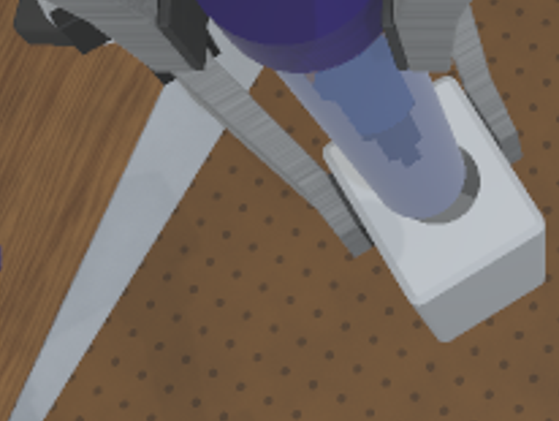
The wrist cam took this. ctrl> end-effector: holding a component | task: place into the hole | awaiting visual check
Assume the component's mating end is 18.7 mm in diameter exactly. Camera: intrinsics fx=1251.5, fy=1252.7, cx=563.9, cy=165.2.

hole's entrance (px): (436, 181)
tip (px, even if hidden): (419, 174)
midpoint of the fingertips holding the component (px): (305, 1)
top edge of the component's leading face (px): (420, 134)
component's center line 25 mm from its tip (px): (402, 145)
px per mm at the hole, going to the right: 4.4
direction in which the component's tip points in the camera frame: [0.01, 0.21, 0.98]
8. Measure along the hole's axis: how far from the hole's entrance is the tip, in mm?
Hard to tell when looking along the axis: probably 23 to 53 mm. A look from the side would settle it.
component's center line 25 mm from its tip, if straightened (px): (406, 141)
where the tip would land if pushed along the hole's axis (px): (432, 206)
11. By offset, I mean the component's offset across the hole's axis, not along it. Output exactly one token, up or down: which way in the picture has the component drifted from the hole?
down
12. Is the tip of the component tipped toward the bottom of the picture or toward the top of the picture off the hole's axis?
up
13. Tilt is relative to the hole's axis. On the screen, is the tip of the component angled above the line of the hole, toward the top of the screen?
Yes
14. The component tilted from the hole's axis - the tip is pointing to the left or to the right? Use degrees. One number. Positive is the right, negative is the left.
1
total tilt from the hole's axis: 2°
